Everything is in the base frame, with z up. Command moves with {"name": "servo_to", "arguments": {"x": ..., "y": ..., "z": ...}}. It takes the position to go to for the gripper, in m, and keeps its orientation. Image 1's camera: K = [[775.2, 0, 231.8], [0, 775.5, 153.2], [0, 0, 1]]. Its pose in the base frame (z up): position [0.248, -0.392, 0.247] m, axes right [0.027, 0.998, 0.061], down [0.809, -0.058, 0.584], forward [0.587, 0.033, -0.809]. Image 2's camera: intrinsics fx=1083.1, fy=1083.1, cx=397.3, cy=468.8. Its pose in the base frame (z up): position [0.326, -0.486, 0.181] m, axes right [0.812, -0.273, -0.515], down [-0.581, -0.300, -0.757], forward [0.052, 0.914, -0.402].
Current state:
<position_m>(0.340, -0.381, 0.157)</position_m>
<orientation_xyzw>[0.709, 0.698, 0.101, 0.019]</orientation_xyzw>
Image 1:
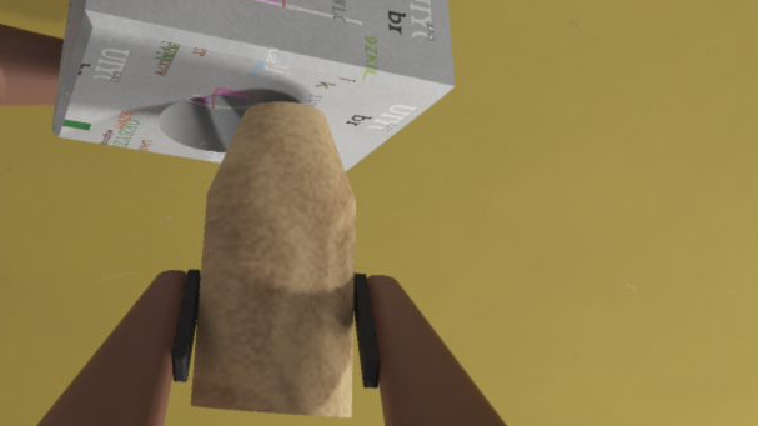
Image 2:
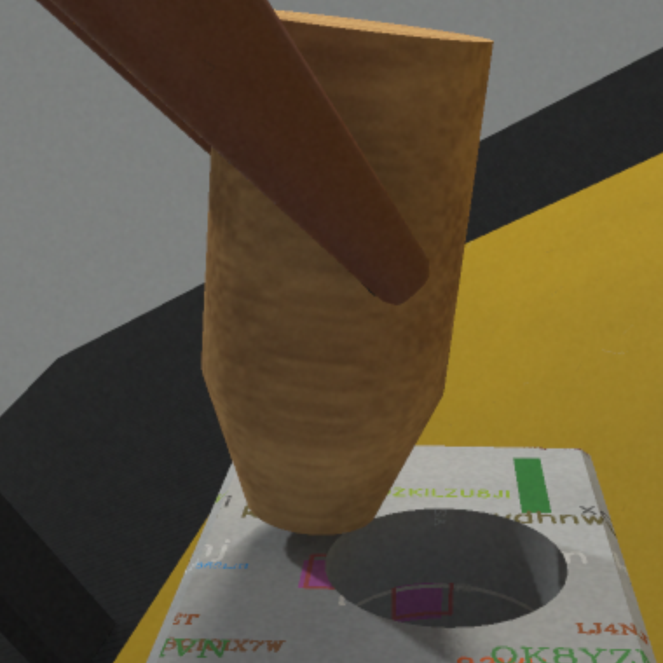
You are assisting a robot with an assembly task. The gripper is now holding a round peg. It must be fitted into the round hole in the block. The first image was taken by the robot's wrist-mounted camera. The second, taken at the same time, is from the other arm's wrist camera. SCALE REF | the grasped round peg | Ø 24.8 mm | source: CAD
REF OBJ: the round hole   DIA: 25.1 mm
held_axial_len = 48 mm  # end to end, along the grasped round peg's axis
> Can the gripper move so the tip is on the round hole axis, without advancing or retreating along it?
{"name": "servo_to", "arguments": {"x": 0.350, "y": -0.391, "z": 0.150}}

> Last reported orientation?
[0.709, 0.698, 0.101, 0.019]
